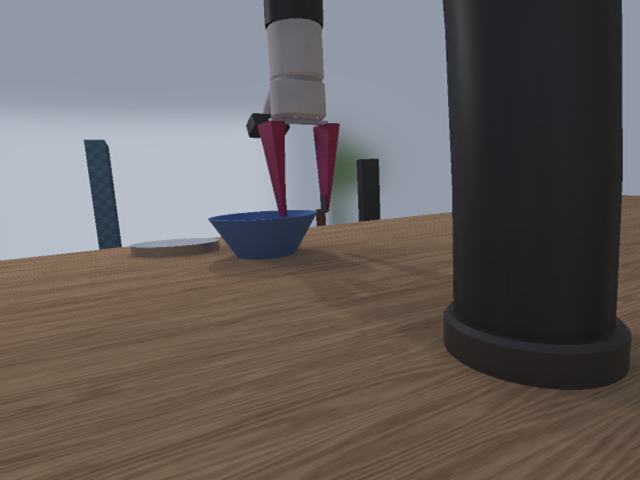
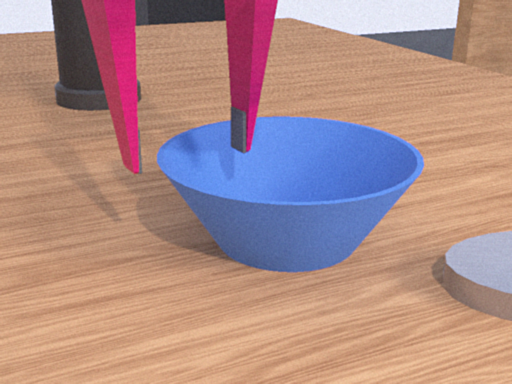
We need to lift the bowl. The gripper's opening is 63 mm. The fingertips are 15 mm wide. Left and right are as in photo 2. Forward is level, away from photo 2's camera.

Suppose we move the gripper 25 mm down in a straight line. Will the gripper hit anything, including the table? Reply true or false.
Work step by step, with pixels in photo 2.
Path of the gripper's tip: (189, 159) to (190, 199)
Height above the table: 52 mm to 27 mm
Nothing is in the way.
Answer: false
